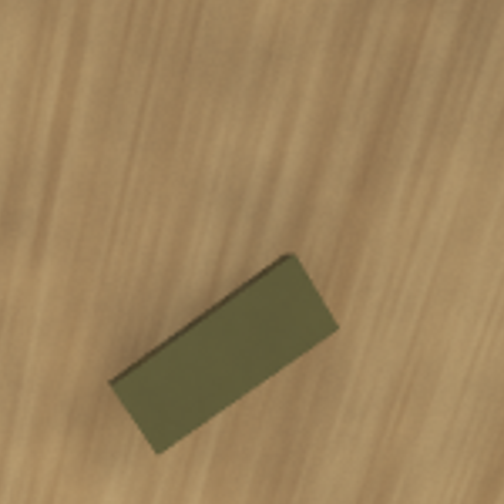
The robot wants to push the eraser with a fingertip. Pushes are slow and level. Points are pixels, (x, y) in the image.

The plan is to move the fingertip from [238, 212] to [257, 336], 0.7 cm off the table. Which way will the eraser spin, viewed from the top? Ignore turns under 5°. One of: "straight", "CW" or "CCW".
CW
